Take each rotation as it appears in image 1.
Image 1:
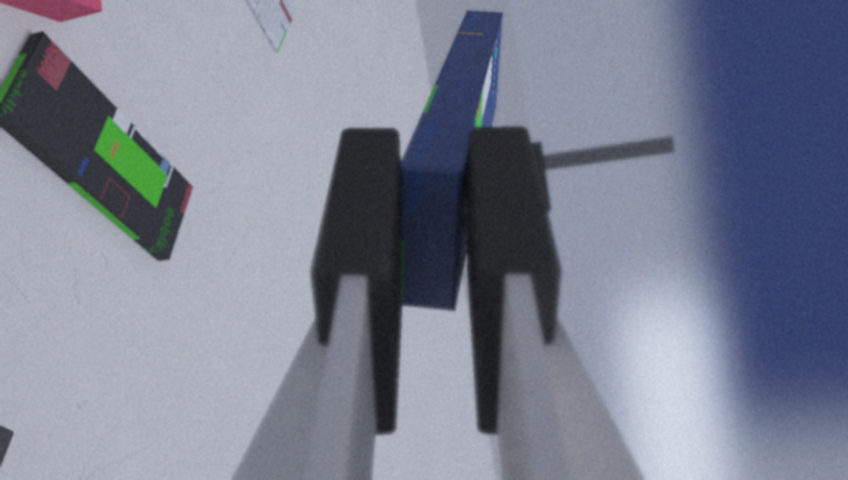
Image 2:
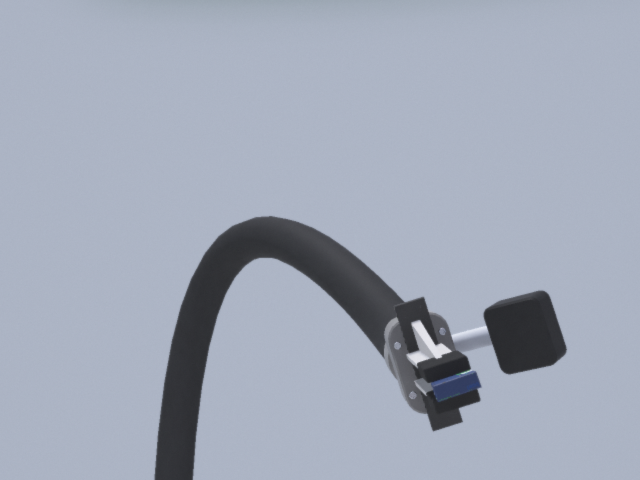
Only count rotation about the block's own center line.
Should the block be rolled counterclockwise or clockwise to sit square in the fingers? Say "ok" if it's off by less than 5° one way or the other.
ok
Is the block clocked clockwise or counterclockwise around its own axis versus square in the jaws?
clockwise
